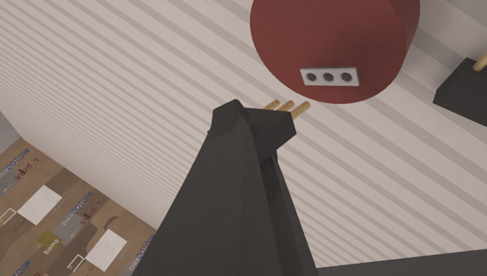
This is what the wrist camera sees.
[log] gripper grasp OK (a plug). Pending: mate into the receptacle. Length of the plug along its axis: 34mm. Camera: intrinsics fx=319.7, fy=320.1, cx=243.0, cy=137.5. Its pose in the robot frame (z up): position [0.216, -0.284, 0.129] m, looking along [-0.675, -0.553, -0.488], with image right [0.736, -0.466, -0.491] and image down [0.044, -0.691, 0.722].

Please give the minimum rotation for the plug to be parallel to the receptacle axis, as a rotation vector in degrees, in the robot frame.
[15, 9, 0]
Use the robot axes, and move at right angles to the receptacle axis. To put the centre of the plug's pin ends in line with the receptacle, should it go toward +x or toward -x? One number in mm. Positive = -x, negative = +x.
-5.8
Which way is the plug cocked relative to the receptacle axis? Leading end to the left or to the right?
Right
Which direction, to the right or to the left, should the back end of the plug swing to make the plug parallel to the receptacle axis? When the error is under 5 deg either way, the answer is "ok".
Right
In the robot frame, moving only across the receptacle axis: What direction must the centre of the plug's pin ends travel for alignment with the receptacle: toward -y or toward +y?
-y
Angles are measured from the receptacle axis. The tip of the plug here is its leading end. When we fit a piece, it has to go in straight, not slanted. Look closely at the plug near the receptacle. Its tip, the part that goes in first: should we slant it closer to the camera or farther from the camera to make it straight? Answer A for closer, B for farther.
A
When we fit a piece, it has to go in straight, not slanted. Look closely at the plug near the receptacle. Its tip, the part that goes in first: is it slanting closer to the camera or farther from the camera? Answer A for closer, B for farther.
B
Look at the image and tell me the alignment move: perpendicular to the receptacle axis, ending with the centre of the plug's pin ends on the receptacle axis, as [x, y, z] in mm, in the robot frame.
[5.8, -4.8, 0.0]
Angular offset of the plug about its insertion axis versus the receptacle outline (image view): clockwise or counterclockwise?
counterclockwise
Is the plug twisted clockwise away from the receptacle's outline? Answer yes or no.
No
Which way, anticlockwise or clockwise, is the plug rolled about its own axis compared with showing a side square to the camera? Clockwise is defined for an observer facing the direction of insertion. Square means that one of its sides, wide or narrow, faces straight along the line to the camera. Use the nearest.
Clockwise
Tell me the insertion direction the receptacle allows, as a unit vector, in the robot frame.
[0.00, 0.00, -1.00]
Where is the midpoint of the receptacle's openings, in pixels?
(327, 77)
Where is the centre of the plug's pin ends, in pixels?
(291, 103)
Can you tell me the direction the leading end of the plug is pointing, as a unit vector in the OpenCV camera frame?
[0.70, -0.50, 0.50]
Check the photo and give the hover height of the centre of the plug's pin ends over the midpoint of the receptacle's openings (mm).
21.7 mm
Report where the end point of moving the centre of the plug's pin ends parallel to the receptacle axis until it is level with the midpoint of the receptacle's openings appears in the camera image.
(312, 70)
